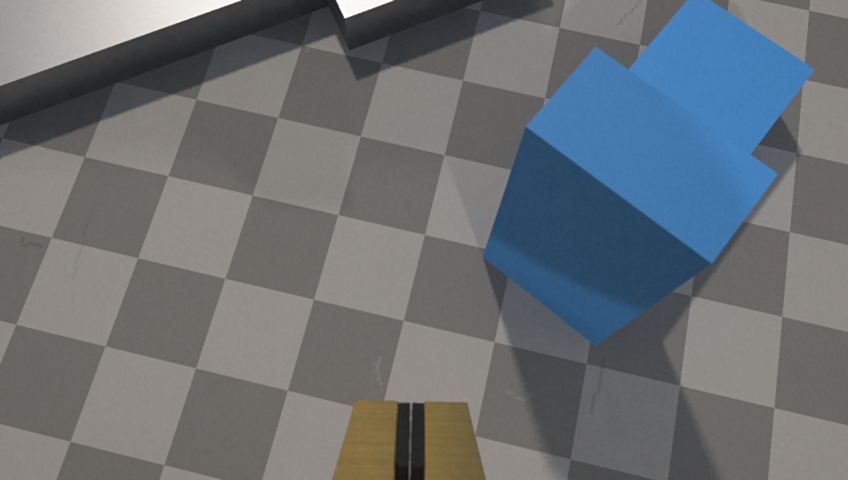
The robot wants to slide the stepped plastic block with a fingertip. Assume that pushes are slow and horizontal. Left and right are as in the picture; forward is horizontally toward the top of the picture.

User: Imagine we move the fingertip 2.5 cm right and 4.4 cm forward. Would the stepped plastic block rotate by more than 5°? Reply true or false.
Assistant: true
